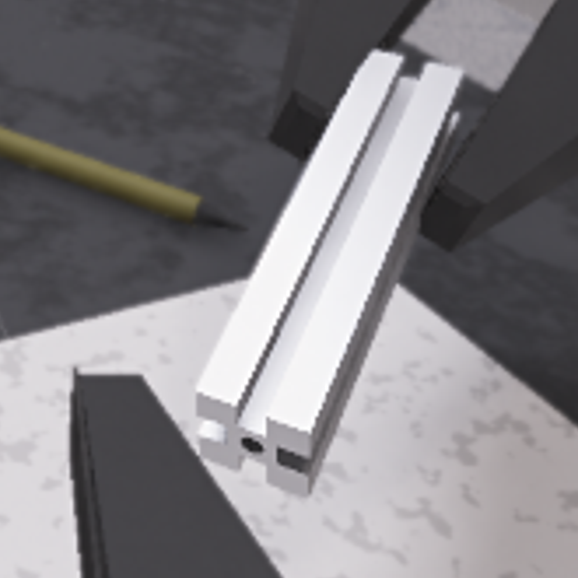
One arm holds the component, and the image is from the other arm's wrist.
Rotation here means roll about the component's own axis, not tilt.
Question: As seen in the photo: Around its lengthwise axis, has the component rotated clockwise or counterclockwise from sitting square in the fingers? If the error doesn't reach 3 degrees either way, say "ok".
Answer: Counterclockwise
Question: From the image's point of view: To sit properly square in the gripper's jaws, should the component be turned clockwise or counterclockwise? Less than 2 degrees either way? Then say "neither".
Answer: Clockwise
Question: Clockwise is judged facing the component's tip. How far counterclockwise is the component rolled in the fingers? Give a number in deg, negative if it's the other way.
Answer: +18
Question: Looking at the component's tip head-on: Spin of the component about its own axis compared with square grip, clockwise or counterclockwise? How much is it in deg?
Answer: Counterclockwise, 18 degrees
